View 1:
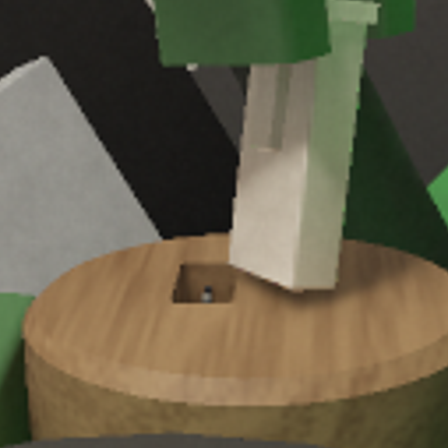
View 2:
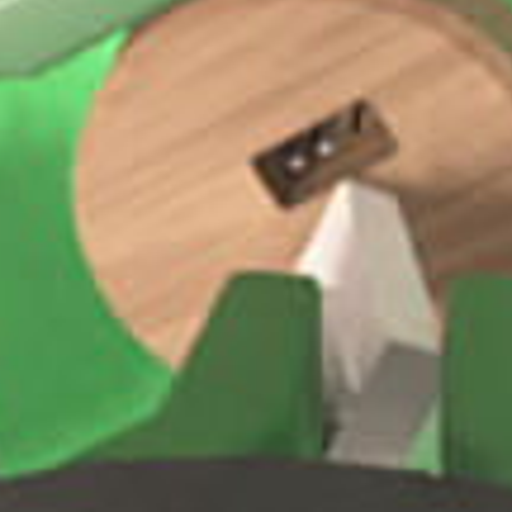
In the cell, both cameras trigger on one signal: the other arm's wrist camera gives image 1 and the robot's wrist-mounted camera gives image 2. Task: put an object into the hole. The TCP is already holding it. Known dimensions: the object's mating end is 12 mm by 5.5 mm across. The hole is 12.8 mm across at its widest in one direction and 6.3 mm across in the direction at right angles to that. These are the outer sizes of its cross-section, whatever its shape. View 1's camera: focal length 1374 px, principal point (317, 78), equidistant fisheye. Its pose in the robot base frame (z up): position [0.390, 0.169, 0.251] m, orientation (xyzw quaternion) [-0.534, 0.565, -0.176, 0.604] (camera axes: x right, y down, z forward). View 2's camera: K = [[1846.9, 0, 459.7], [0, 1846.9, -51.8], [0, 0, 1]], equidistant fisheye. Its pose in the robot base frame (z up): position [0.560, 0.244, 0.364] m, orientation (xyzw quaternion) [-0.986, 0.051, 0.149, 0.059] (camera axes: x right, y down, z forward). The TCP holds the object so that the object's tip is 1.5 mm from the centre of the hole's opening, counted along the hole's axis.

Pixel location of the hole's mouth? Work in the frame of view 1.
(206, 282)

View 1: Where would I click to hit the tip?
(280, 277)

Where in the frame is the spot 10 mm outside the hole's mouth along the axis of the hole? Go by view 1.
(204, 187)

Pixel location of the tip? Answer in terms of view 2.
(342, 242)

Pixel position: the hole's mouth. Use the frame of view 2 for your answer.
(324, 155)

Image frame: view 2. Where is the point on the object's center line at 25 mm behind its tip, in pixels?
(381, 397)

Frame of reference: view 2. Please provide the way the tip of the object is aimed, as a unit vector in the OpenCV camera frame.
[-0.18, -0.34, 0.92]

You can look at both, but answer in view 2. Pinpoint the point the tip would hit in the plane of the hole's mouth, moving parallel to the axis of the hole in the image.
(343, 234)

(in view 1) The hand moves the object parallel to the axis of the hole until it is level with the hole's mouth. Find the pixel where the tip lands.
(280, 291)

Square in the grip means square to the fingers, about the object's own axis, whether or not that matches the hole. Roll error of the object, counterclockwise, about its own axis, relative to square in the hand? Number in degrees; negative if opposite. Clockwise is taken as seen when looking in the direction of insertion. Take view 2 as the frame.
-26

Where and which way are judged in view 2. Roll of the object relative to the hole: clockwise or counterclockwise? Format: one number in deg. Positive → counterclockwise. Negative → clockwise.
34

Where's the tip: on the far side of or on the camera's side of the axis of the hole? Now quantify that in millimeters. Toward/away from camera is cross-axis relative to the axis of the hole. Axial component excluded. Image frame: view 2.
far side, 8 mm

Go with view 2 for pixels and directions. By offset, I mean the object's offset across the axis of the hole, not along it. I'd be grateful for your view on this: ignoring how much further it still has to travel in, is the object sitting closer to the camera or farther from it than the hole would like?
farther

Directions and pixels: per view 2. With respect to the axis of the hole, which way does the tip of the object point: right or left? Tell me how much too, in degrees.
left, 11 degrees

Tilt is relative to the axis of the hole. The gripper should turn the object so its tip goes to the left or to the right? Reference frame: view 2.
So the tip goes to the right.
